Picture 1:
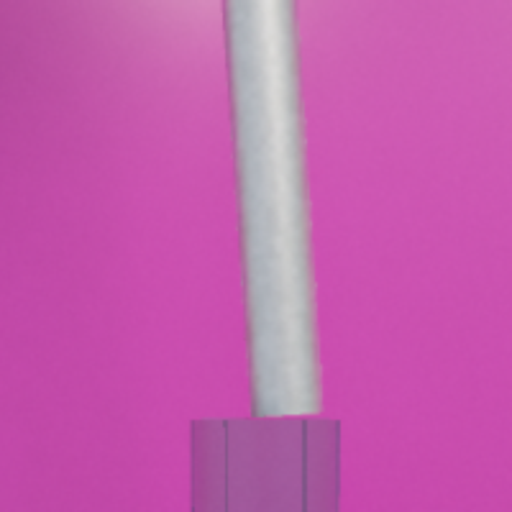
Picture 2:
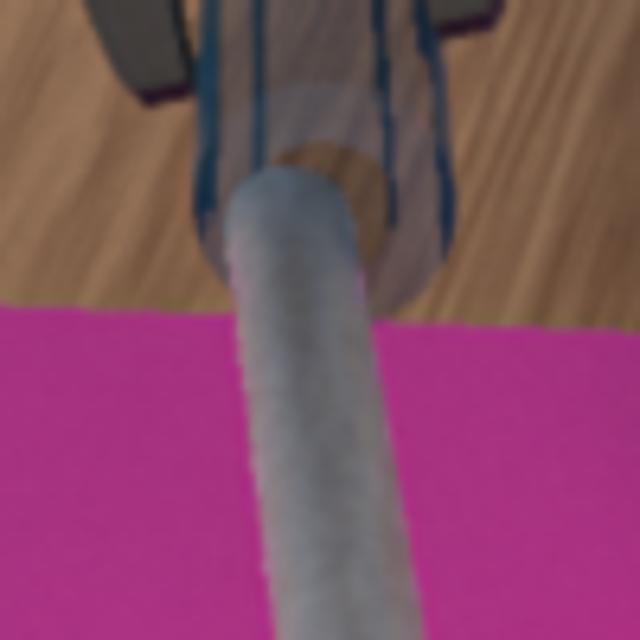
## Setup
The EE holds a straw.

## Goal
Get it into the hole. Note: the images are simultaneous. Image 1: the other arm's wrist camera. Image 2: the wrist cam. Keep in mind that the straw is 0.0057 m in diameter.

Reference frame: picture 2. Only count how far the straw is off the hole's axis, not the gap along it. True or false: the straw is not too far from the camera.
False
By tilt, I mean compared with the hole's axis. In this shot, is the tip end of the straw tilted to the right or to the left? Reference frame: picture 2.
It's tilted to the left.
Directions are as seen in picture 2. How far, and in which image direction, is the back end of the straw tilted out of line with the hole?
4° to the right
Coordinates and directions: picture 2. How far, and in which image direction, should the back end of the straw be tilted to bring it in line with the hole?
4° to the left
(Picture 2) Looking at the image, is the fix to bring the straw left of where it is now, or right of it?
The fix is to bring it right.
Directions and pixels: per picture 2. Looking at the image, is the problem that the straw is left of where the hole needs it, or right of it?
It's left of it.
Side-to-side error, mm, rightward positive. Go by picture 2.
-2 mm
